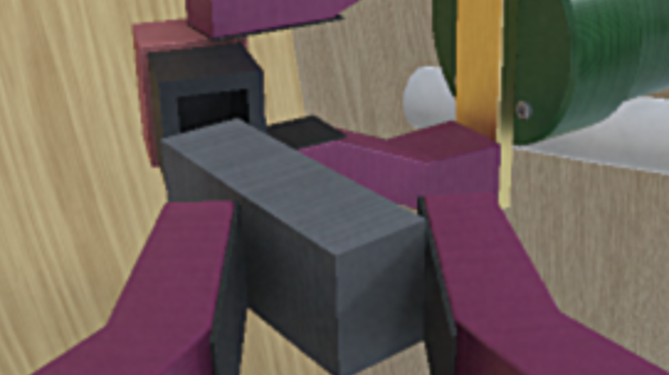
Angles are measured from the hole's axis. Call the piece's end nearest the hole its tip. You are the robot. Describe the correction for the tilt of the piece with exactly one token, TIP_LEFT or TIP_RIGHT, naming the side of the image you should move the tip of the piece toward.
TIP_RIGHT

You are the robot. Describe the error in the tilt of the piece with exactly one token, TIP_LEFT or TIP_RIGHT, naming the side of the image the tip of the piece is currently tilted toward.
TIP_LEFT

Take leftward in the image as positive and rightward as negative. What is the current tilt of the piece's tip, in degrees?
18°

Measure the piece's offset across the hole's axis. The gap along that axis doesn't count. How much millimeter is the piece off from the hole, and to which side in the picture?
5.1 mm to the left

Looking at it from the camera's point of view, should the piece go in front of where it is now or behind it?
behind

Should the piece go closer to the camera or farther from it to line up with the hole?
Farther
